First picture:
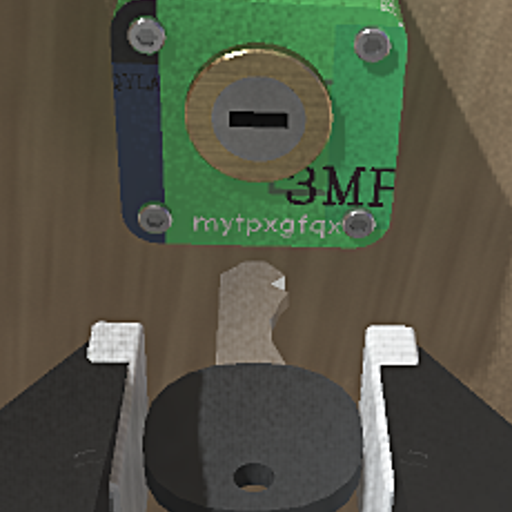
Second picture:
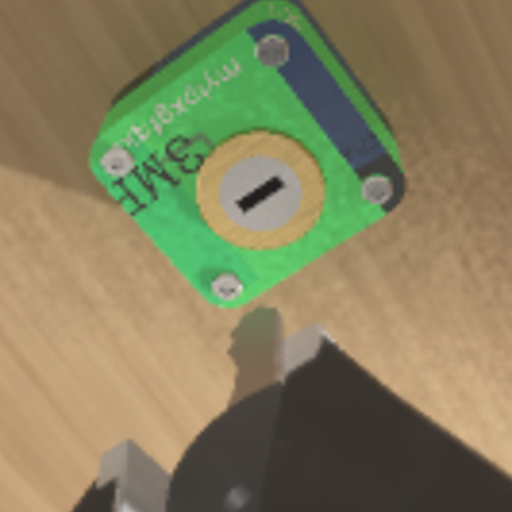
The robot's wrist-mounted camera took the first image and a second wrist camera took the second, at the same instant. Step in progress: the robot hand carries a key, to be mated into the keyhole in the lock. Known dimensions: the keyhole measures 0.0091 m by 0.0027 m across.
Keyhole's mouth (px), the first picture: (258, 119)
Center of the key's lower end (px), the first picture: (255, 268)
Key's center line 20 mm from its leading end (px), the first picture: (254, 368)
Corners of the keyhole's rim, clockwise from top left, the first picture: (229, 110), (288, 112), (288, 128), (229, 126)
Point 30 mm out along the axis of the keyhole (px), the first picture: (257, 221)
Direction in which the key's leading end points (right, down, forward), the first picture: [-0.08, -0.59, 0.80]
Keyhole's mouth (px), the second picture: (260, 194)
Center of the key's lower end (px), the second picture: (254, 316)
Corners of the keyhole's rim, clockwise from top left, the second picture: (235, 202), (277, 174), (285, 185), (244, 213)
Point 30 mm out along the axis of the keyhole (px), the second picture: (256, 278)
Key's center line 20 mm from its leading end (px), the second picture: (250, 402)
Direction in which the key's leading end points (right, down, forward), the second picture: [-0.07, -0.57, 0.82]
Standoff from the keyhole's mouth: 41.0 mm
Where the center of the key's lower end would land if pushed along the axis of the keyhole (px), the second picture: (260, 192)
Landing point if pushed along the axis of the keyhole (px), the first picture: (258, 120)
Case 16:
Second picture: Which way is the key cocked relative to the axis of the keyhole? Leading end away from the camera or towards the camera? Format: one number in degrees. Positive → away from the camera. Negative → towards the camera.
0
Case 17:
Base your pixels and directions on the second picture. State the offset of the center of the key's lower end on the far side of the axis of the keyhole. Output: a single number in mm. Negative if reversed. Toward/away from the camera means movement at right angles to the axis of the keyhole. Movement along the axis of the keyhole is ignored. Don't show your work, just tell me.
-0.2
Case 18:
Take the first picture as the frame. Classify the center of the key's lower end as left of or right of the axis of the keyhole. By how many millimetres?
0.1 mm left
